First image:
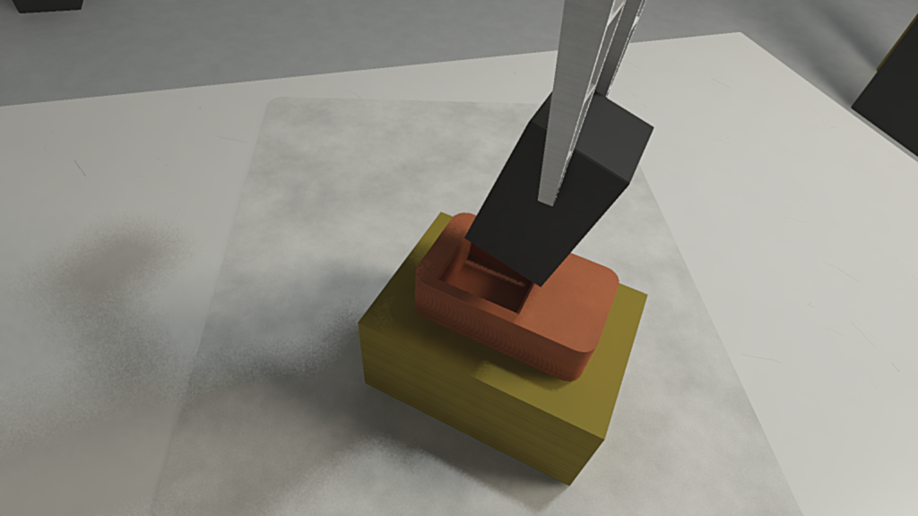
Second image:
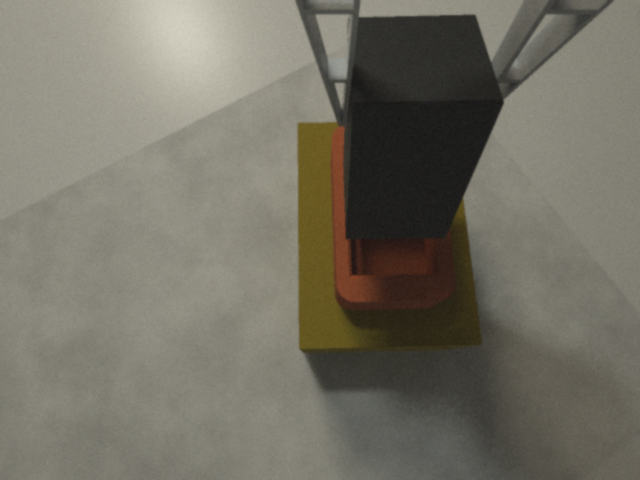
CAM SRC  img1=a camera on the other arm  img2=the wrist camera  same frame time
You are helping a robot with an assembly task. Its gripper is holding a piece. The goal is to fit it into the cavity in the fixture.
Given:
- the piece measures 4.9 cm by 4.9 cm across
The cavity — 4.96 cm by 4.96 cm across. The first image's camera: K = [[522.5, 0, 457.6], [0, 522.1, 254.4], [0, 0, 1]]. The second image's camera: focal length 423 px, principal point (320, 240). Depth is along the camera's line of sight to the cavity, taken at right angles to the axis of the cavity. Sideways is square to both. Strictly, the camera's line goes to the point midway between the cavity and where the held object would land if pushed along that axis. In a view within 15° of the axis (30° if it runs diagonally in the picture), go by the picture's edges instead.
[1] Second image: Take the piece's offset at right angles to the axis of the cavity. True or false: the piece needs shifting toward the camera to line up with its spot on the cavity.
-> True
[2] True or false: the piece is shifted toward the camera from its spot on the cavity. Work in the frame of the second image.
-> False
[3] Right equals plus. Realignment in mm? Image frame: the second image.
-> 8.7 mm
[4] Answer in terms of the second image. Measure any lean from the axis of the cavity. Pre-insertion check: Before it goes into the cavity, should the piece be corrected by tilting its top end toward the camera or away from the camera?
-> Its top end should be tilted 12° toward the camera.
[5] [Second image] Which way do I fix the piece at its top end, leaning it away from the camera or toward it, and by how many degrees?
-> Toward the camera, 12°
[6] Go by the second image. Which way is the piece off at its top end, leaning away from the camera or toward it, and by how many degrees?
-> Away from the camera, 12°
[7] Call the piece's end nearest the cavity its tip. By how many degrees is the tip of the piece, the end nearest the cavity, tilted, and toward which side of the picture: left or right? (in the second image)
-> 8° to the right
